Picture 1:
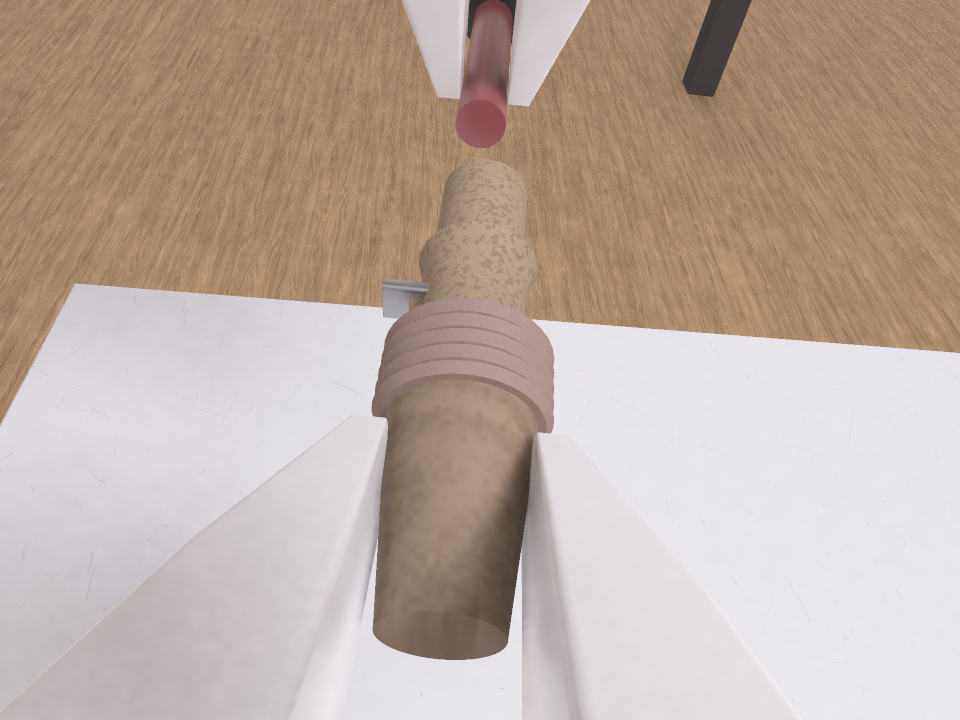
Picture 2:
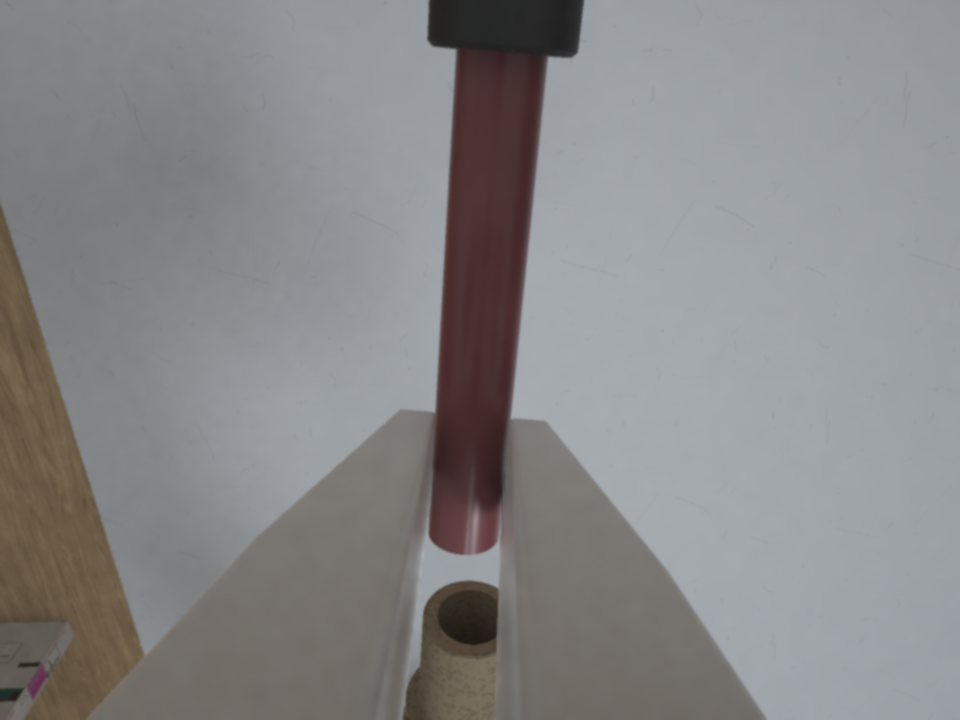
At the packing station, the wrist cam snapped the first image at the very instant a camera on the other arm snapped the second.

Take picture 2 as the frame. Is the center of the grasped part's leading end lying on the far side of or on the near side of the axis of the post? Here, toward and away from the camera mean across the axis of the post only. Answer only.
far side
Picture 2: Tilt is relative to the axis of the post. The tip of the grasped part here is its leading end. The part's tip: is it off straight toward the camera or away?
Toward, by 7°.
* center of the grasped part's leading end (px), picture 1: (485, 194)
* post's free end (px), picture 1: (480, 124)
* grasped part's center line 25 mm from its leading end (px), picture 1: (476, 283)
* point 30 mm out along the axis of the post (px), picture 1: (471, 198)
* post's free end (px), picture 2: (463, 532)
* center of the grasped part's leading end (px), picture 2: (471, 616)
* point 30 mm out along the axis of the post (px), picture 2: (451, 684)
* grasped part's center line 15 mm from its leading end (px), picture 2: (465, 675)
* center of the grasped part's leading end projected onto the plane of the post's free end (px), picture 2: (480, 515)
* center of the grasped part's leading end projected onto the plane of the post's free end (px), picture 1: (490, 146)
